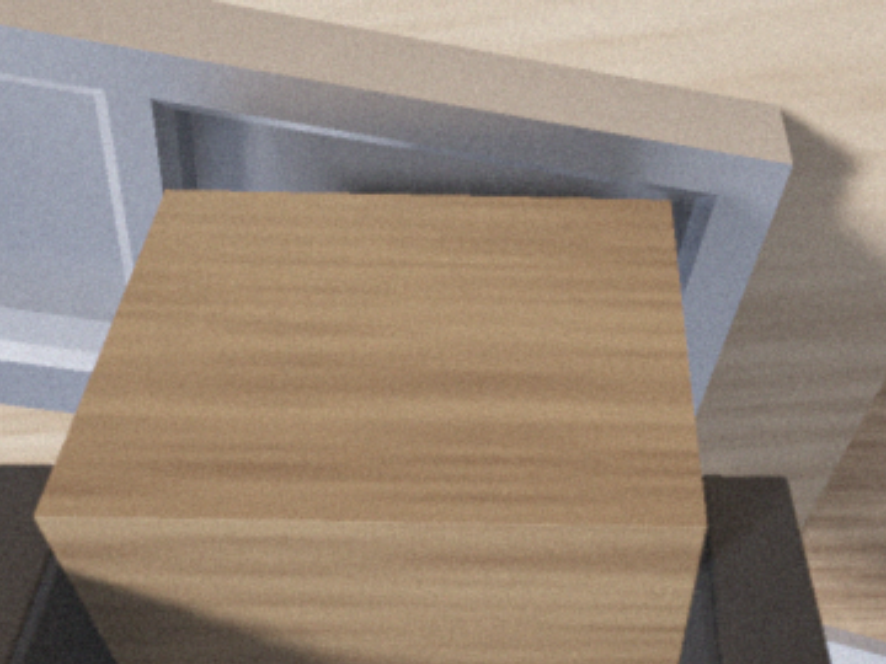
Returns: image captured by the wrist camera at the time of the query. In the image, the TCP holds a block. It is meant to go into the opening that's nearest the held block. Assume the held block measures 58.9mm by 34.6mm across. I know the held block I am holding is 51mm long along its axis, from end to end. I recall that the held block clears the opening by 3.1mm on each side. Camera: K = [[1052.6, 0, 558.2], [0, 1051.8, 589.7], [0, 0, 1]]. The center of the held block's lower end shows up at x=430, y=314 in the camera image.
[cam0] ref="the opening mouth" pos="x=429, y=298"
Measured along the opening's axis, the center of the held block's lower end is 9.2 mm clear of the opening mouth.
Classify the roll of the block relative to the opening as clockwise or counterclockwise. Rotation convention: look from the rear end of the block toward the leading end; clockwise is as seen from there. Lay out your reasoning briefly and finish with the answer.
Across its leading end, its midline runs from x=202, y=310 to x=656, y=319
Matched to the opening, that would run from x=196, y=280 to x=650, y=347
So it's rolled about 9° counterclockwise
Final answer: Counterclockwise

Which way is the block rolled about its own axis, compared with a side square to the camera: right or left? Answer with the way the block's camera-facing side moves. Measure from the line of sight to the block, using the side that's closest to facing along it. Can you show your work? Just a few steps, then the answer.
Across its leading end, its midline runs from x=202, y=310 to x=656, y=319
Square to the camera, that would run from x=195, y=278 to x=649, y=348
So it's rolled about 10° left
Final answer: Left

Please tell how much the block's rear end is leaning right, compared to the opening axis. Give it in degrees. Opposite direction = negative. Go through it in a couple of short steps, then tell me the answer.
Leading end at x=430, y=314
50 mm back along its center line: x=393, y=629
If it were straight, that would be at x=392, y=629
The difference has a component of 0.5 px right
At about 10.0 px/mm, that's 0.5 / 10.0 = 0.0 mm
Its rear end leans asin(0.0 / 50) = 0° that way
Final answer: 0

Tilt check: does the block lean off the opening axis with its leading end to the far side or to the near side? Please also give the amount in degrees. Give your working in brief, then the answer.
If it were straight, the block would be seen about 39° from end-on
It's seen about 39° from end-on
Its rear end leans 39 - 39 = 0°
Final answer: 0°

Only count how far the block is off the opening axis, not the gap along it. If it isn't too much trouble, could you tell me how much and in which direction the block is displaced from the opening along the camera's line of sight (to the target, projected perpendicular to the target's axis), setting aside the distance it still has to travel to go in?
4.4 mm toward the camera
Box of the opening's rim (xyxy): [170, 117, 697, 433]
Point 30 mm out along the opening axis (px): x=410, y=452
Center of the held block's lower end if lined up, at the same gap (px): x=424, y=341
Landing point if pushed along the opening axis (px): x=435, y=271
